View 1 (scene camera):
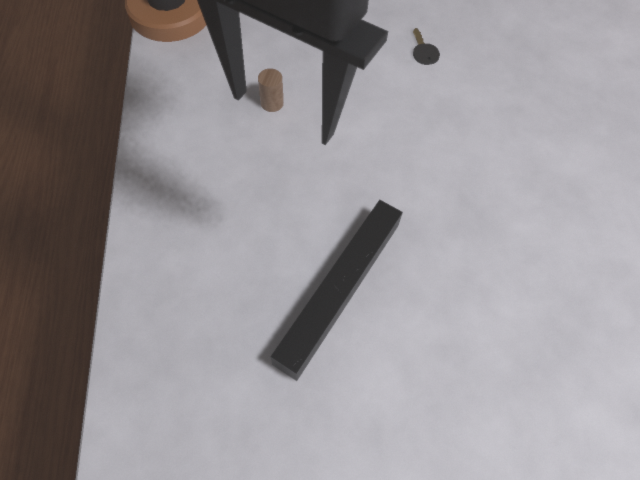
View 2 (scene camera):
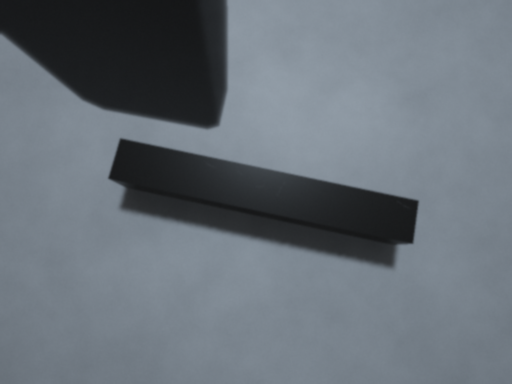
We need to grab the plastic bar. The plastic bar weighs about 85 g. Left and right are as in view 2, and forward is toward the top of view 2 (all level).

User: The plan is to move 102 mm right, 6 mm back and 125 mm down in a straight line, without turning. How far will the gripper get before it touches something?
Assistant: All the way
